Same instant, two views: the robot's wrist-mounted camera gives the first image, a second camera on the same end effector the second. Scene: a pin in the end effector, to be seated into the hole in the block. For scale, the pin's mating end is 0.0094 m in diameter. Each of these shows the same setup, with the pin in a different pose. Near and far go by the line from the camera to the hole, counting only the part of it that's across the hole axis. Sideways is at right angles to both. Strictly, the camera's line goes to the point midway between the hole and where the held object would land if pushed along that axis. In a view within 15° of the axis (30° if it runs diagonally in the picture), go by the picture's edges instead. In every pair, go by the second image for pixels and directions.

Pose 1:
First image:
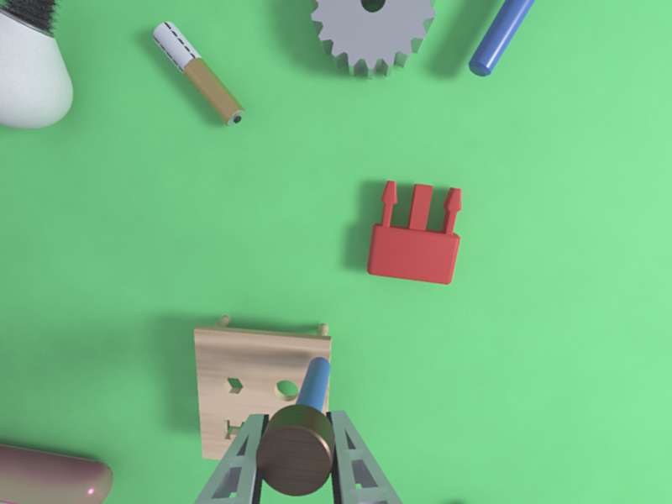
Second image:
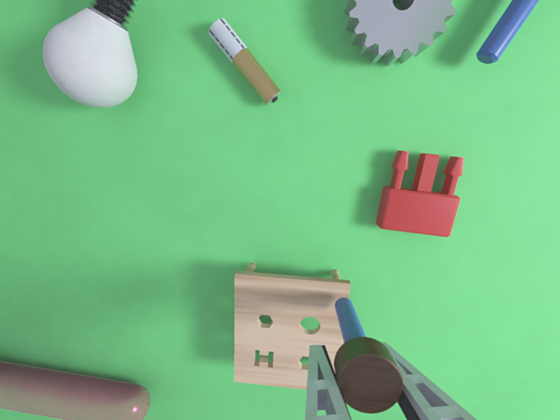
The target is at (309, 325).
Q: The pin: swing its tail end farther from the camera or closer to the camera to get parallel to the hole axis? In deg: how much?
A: farther, 7.9°
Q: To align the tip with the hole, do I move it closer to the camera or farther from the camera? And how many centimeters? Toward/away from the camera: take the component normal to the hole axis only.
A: farther, 1.5 cm
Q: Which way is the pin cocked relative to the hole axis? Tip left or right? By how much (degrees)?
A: left, 1.5°
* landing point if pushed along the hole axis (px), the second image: (342, 299)

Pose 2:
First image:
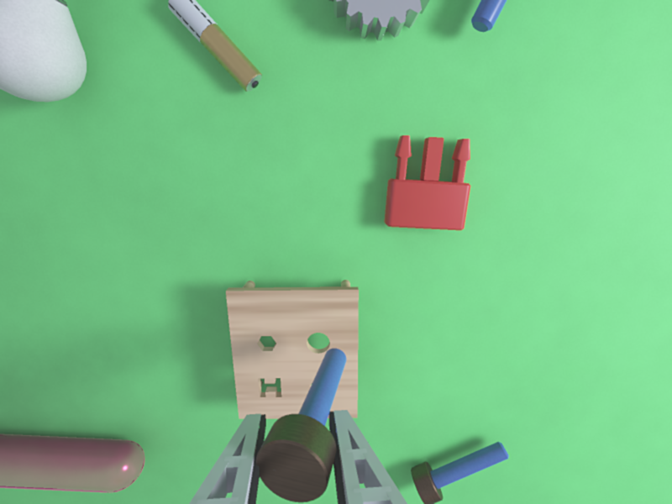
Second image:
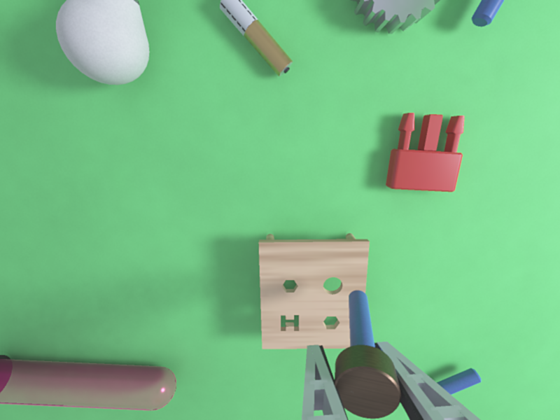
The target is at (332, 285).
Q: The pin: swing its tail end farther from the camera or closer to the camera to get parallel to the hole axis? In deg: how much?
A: farther, 5.0°
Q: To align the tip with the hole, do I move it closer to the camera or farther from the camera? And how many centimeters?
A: farther, 0.2 cm
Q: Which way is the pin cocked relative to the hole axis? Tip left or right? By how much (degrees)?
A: right, 11.4°
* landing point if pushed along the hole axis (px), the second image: (348, 277)

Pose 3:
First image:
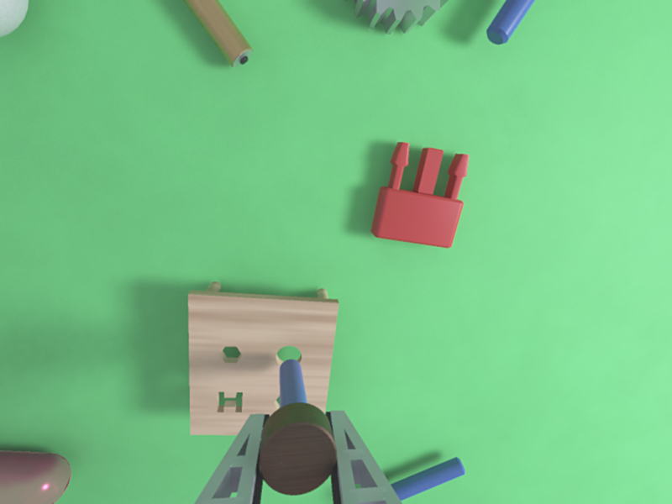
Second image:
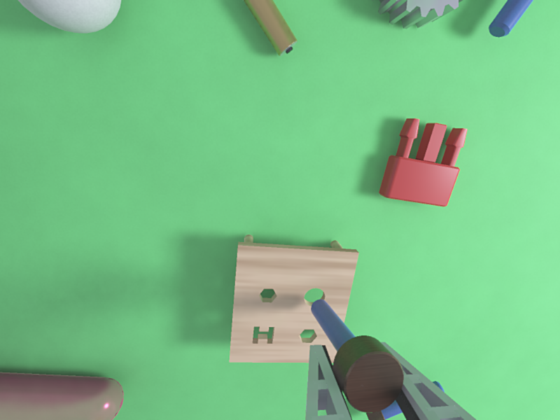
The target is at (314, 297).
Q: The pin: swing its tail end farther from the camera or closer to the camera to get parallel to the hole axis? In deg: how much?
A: farther, 10.2°
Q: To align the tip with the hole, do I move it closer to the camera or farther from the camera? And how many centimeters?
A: closer, 0.1 cm
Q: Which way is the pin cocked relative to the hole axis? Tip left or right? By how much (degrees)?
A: left, 8.4°
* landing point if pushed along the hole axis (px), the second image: (316, 299)

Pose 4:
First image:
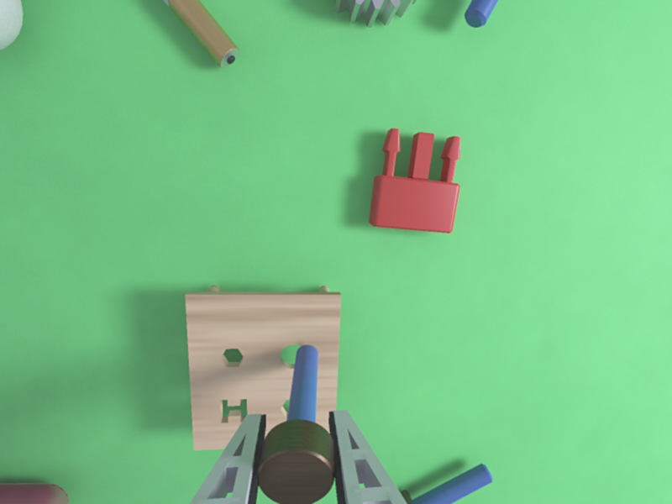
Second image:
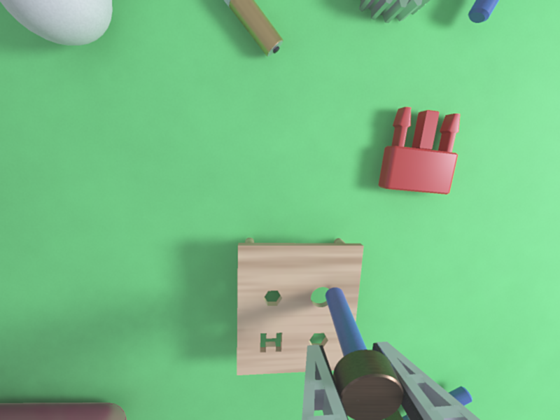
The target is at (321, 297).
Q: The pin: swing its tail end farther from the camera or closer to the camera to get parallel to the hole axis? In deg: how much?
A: closer, 3.2°
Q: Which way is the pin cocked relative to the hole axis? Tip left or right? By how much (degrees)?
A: right, 6.8°
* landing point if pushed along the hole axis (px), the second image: (333, 293)
